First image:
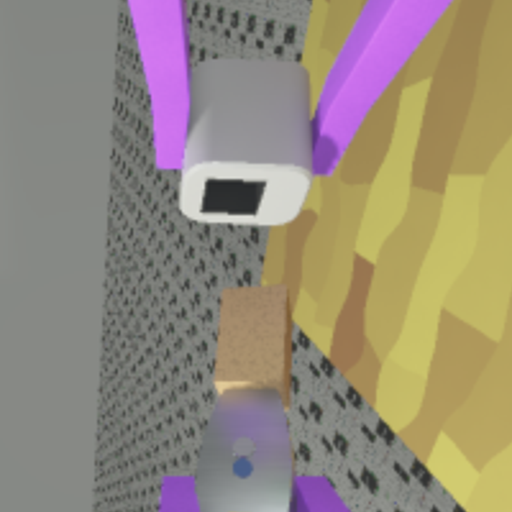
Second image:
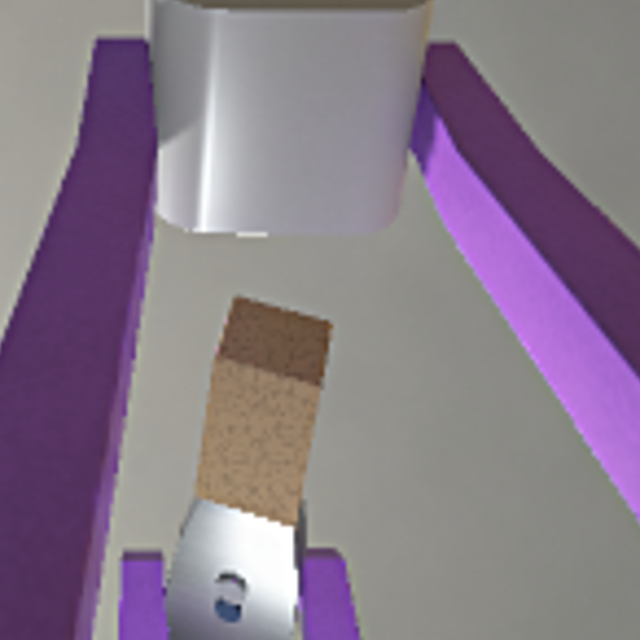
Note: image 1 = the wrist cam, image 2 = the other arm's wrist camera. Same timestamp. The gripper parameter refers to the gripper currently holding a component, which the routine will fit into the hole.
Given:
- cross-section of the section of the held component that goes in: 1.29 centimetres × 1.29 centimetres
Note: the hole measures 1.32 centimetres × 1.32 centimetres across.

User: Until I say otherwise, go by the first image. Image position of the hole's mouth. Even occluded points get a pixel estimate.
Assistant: [232, 197]

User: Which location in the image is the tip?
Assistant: [258, 303]

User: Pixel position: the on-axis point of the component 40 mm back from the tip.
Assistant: [247, 483]

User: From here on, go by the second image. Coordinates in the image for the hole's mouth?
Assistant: [242, 170]

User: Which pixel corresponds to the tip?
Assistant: [275, 338]

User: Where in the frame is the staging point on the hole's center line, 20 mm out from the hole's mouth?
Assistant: [231, 299]

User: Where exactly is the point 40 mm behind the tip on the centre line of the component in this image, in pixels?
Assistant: [236, 577]

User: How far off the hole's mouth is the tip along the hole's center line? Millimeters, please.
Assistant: 26.1 mm

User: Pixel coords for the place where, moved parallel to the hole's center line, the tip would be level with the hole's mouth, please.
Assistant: [293, 173]

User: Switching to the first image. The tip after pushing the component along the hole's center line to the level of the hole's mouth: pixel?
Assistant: [258, 198]

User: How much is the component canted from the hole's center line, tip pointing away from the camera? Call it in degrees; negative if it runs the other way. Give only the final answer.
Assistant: 7

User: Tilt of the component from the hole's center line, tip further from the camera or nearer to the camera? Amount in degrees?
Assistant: further, 7°

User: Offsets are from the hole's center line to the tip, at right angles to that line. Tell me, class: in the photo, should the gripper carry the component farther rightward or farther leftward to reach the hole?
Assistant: It should carry it farther leftward.

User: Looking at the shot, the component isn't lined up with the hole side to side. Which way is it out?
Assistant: Right

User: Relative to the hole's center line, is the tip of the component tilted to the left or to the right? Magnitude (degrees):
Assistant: right, 3°

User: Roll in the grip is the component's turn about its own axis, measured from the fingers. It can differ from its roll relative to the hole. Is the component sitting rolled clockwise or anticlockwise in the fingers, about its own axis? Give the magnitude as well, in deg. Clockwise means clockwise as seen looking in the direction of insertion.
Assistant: anticlockwise, 17°

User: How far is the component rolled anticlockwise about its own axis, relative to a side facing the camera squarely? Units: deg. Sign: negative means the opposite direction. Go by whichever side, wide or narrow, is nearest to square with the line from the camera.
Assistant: 10

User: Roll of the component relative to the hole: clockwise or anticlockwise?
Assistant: anticlockwise

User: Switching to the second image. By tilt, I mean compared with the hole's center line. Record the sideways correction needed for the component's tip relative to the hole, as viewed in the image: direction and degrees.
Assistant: Left, 3°

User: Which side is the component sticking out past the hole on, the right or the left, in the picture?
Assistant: right

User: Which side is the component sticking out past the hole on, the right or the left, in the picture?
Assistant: right
